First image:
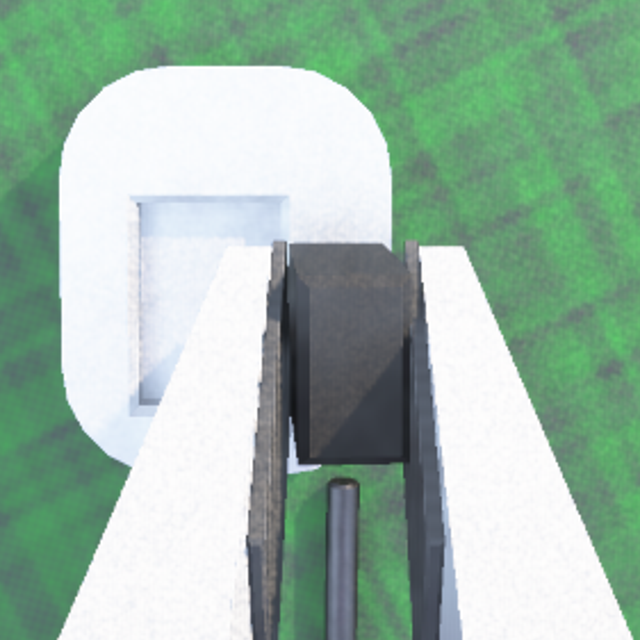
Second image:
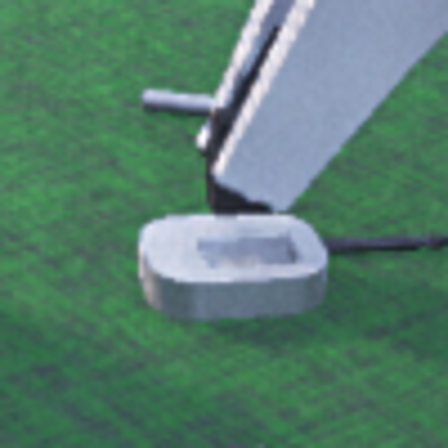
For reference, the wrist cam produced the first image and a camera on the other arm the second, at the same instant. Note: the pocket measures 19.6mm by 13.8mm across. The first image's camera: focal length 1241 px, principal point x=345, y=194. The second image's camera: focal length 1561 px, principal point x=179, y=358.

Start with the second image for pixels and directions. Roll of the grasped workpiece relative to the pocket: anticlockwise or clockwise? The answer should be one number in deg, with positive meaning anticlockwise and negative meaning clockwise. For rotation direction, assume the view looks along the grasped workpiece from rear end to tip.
0

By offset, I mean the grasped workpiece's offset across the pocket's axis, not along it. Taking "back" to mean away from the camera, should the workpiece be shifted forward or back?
forward

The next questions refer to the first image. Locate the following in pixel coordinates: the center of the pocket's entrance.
x=209, y=306

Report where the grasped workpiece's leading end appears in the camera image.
x=334, y=319

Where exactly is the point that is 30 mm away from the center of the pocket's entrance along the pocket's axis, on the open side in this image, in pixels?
x=177, y=375

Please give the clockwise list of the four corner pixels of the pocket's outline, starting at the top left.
x=135, y=203, x=281, y=203, x=281, y=406, x=138, y=407

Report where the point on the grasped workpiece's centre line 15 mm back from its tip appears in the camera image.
x=347, y=352

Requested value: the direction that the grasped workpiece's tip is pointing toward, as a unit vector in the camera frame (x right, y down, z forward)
[-0.08, -0.08, 0.99]

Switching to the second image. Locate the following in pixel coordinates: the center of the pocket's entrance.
x=248, y=248

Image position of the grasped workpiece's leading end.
x=240, y=209

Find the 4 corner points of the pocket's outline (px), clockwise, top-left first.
x=198, y=237, x=284, y=232, x=300, y=260, x=211, y=265

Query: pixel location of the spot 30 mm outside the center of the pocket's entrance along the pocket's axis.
x=257, y=120

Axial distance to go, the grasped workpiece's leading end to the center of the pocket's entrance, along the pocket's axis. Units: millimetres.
3.7 mm

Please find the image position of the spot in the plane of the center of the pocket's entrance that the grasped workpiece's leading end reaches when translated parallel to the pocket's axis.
x=240, y=224

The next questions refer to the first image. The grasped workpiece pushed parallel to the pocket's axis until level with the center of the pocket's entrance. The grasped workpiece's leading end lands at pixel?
x=333, y=312

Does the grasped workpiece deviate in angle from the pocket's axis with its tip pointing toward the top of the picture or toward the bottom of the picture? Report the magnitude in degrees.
0°
